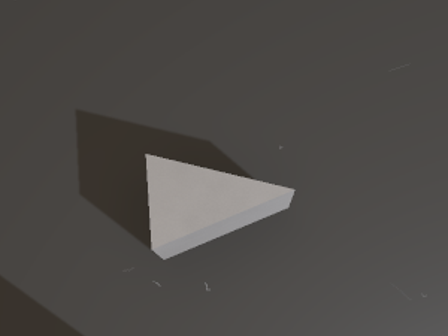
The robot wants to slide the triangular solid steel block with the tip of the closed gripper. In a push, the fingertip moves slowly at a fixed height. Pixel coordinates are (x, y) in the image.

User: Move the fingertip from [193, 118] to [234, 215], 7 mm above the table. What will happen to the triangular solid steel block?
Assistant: It slides, and turns clockwise by about 30° (seen from above).
